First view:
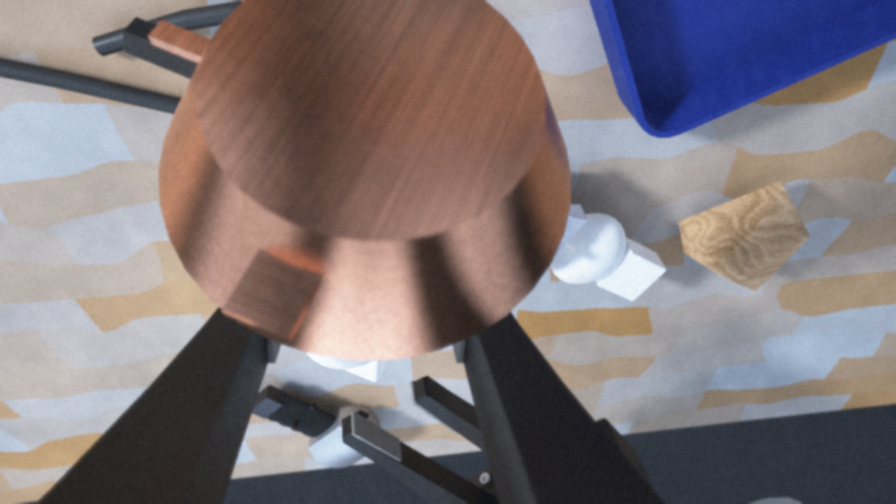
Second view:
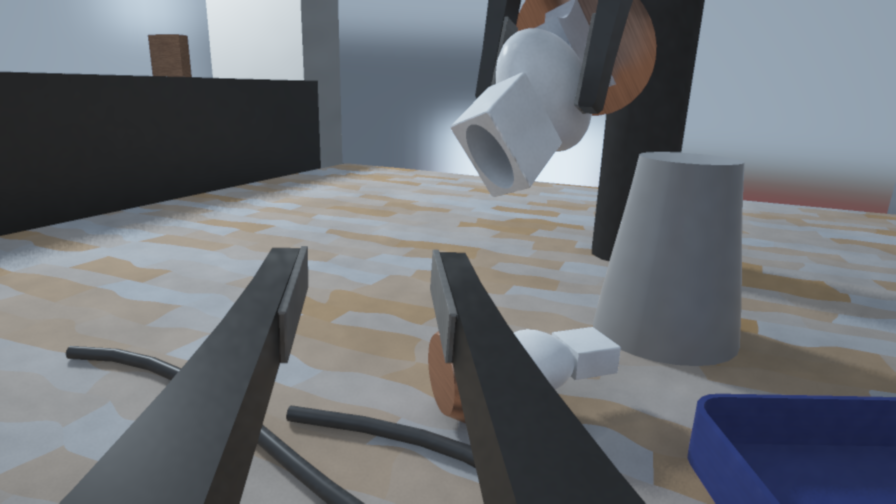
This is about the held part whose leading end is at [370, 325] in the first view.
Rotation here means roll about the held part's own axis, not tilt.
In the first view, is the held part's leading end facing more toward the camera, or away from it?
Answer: away

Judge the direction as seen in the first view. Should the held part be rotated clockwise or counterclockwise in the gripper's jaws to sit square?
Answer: counterclockwise

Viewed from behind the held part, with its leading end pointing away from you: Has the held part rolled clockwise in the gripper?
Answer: yes

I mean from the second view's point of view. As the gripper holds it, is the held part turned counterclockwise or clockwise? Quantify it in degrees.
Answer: counterclockwise, 23°
